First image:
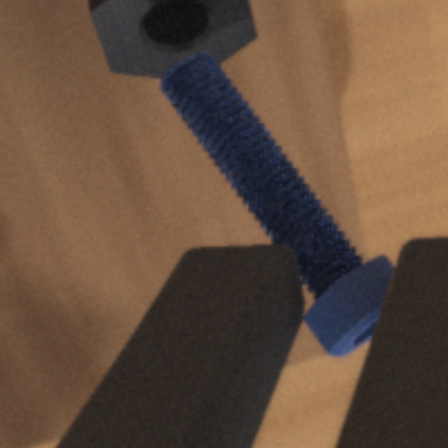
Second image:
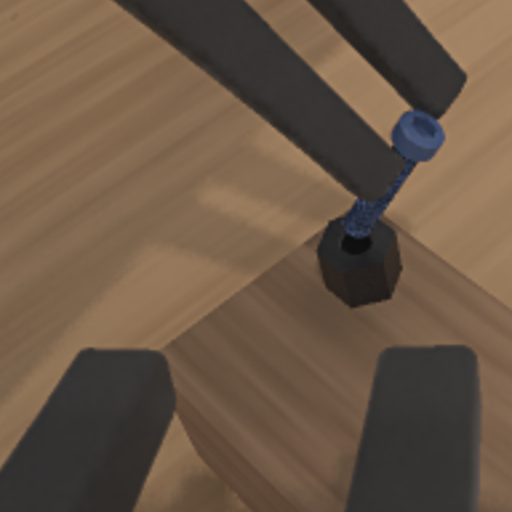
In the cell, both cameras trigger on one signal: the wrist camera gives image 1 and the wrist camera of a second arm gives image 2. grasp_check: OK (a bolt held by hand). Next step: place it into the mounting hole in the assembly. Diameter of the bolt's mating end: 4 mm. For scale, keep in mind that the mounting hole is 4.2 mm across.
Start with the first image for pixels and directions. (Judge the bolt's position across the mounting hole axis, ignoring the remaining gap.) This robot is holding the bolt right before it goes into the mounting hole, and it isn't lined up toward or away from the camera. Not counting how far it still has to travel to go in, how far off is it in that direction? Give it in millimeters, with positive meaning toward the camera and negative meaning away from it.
-0.7 mm

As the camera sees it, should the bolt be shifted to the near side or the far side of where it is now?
the near side

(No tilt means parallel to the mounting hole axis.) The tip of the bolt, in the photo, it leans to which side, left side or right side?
left

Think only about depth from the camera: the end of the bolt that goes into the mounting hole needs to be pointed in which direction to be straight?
Away from the camera
